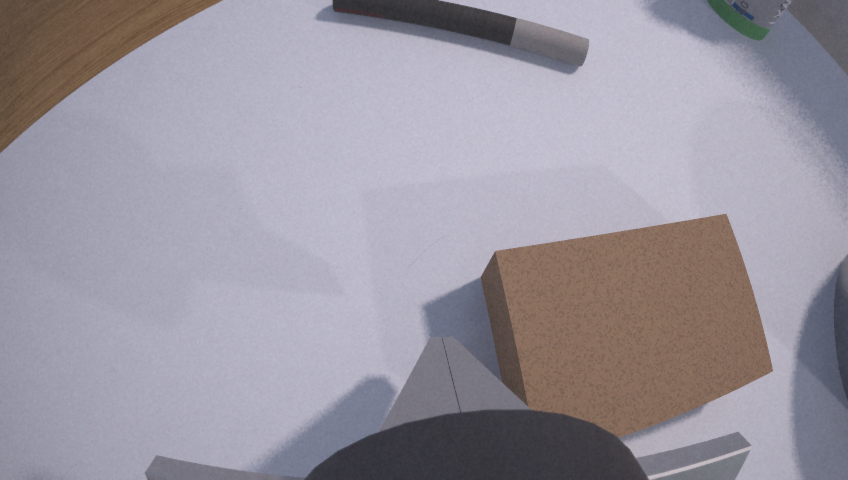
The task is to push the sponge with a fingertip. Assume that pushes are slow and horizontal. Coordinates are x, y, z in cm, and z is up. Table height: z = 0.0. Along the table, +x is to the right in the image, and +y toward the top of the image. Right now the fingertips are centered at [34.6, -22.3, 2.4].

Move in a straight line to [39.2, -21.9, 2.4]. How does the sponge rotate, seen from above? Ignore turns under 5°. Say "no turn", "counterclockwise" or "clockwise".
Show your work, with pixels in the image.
The push goes from [441, 347] to [580, 331].
In the image, it goes mostly right.
The center of mass is at [637, 328]. Projected to the push's height, it's at [650, 323].
The push's line passes through the center of mass.
Pushing right, through the center of mass, slides it with almost no turn.
Answer: no turn

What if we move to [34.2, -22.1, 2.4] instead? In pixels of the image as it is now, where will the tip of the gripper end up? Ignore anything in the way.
[430, 341]

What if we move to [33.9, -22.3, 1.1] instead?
[418, 352]
